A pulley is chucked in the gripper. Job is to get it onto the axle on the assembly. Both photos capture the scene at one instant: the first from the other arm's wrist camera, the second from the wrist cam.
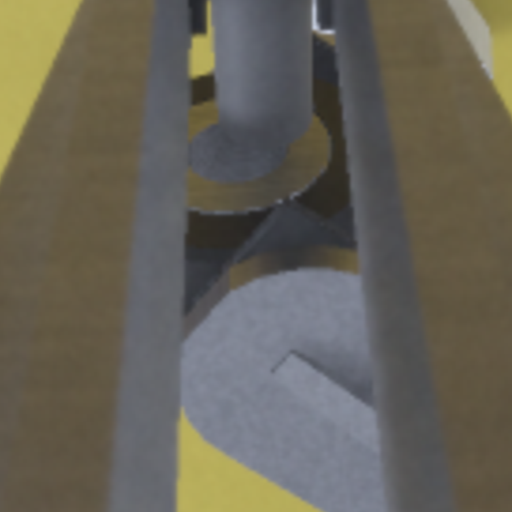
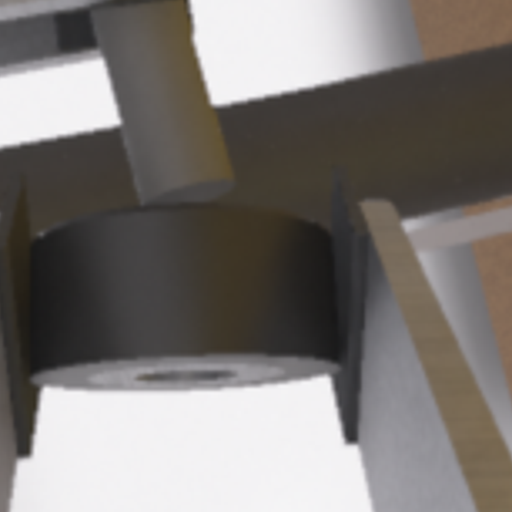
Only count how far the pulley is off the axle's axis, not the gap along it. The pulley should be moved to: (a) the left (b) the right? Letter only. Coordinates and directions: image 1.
b
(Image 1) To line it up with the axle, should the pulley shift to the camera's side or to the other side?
the other side
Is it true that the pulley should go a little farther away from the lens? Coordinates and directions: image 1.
Yes
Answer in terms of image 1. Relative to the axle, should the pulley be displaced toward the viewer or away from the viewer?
Away from the viewer
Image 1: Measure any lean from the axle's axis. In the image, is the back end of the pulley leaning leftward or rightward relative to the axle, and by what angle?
Rightward, 1.8°
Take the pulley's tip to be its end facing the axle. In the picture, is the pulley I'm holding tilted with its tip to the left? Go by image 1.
Yes
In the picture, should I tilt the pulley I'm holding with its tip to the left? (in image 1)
No
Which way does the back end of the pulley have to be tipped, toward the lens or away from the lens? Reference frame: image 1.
Away from the lens
